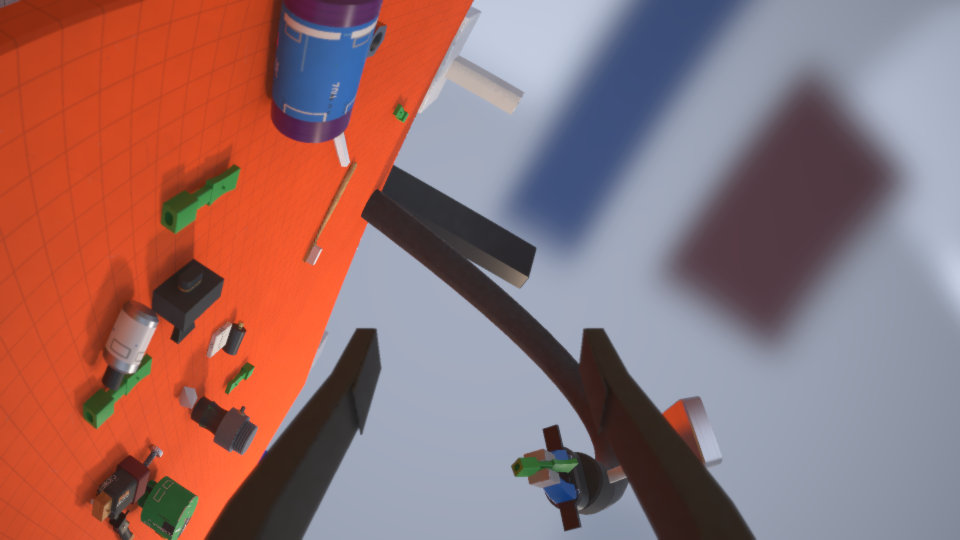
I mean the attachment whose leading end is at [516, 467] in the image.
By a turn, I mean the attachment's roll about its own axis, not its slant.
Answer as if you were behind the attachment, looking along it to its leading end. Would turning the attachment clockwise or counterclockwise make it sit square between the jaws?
counterclockwise
